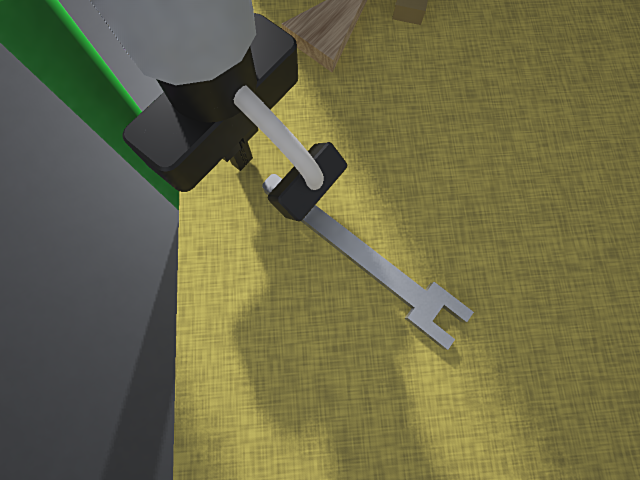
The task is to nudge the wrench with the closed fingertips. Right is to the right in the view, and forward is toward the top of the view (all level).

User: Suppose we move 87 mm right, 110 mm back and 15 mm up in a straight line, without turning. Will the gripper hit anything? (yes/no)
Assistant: yes
